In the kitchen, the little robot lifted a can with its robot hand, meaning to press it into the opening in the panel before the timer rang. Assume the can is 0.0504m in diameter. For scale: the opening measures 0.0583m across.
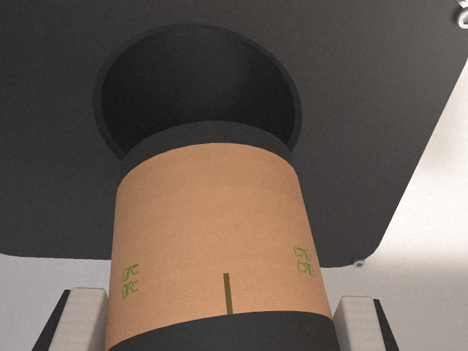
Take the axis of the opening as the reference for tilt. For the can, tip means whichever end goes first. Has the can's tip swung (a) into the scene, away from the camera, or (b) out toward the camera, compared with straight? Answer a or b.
b

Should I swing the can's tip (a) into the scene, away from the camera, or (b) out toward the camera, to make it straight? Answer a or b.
a

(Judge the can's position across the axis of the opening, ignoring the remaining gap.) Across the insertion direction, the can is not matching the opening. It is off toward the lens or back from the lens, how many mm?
Back from the lens, 9.2 mm.

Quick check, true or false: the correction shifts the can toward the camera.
True

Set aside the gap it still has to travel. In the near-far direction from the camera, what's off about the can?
It's too far from the camera.

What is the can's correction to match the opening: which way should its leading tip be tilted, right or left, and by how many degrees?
Right, 10 degrees

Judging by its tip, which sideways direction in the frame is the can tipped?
Left

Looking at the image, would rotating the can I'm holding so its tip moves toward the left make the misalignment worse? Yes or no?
Yes

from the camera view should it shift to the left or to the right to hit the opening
to the left

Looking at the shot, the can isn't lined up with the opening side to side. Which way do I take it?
Left

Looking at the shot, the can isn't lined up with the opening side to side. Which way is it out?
Right
